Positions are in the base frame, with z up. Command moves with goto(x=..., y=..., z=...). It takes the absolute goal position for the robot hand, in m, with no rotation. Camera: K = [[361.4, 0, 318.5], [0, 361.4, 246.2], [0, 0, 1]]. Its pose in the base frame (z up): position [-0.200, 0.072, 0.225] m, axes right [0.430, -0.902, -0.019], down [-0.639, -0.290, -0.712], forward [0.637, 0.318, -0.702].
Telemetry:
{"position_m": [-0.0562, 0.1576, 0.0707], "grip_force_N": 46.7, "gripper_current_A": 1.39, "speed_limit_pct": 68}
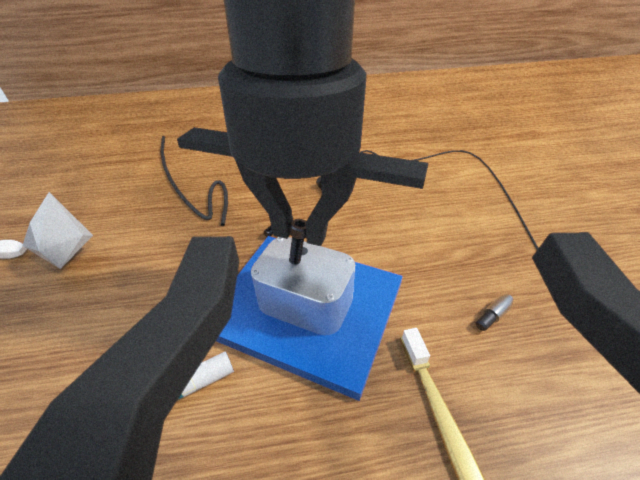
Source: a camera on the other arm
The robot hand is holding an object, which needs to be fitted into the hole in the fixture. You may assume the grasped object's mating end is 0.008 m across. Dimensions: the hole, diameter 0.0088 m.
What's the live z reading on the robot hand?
0.0707
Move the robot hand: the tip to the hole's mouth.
goto(x=-0.0442, y=0.1587, z=0.0688)
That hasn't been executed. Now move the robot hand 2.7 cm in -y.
goto(x=-0.0562, y=0.1306, z=0.0707)
